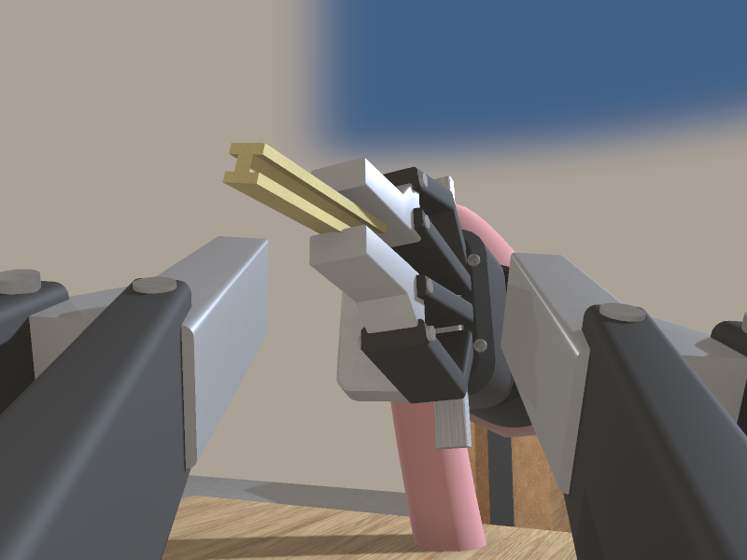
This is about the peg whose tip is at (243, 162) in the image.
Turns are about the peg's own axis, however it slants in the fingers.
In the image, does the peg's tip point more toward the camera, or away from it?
toward

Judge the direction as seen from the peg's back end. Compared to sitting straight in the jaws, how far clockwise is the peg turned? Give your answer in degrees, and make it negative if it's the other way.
-15
